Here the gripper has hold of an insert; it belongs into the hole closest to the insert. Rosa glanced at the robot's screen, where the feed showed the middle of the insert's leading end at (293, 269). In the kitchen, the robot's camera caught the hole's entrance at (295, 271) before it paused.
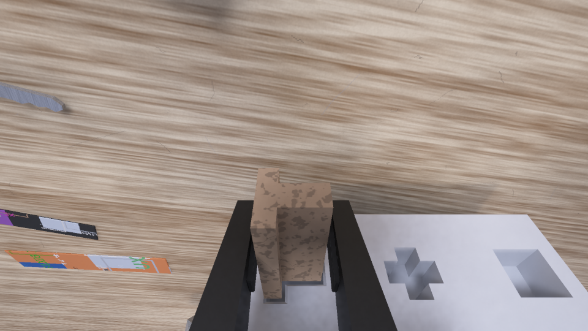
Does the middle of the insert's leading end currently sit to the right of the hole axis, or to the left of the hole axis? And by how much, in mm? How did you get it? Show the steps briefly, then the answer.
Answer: Tip at (293, 269), hole at (295, 271)
Gap along the axis ≈ 1.9 mm
Pushed straight in, it lands at (293, 272)
Its miss has a component of 2.3 px left
Scale that way ≈ 2.51 px/mm
Offset = 2.3 / 2.51 = 0.9 mm
=> Left, 0.9 mm
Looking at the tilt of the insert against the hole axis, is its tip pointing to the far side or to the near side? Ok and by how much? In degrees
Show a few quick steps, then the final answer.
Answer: If it were straight, the insert would be seen about 25° from end-on
It's seen about 25° from end-on
Its tail end leans 25 - 25 = 0°
=> 0°
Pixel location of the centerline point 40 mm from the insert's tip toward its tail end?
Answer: (293, 207)
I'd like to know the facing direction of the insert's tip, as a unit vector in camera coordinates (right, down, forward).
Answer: [0.00, 0.73, 0.68]
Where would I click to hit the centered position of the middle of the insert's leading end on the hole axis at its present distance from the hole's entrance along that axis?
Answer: (295, 269)
